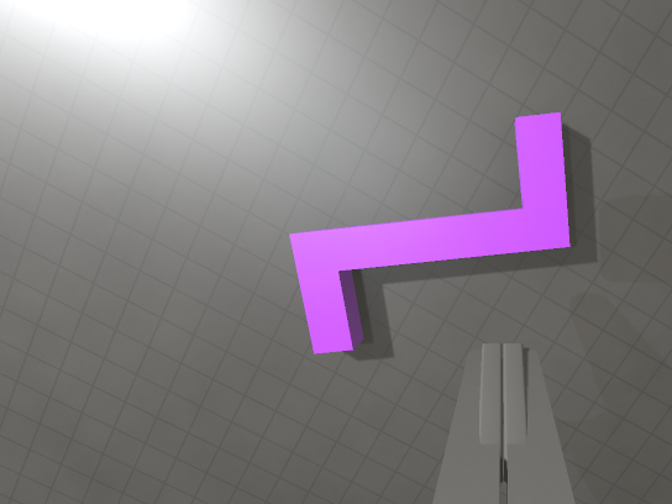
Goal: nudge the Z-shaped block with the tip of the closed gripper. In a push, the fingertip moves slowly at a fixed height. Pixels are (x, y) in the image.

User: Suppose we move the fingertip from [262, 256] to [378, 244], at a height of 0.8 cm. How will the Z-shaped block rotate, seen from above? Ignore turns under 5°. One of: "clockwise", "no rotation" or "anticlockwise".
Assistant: no rotation
